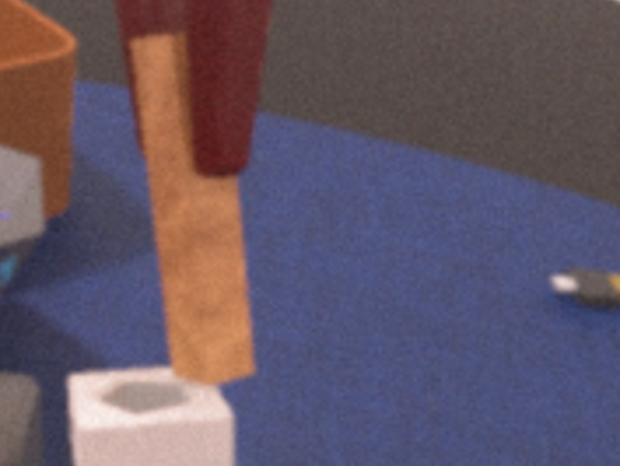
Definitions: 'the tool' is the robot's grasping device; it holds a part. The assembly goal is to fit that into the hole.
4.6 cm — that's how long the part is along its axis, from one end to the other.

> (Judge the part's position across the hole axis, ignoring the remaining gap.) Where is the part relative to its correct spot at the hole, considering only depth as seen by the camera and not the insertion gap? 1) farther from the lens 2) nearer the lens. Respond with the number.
1
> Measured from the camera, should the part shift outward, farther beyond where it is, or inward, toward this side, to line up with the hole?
Inward
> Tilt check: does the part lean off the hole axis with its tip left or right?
right
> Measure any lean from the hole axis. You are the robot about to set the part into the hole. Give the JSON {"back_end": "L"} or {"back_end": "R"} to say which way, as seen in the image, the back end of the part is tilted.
{"back_end": "L"}
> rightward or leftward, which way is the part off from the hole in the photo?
rightward
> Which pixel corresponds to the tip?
(214, 369)
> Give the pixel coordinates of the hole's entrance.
(146, 392)
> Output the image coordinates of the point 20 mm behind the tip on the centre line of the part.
(200, 229)
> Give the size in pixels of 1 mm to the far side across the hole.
2.8
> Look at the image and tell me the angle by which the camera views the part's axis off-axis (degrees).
68
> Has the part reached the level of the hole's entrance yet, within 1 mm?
yes
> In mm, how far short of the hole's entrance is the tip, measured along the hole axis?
1 mm
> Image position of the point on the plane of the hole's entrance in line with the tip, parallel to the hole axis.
(214, 376)
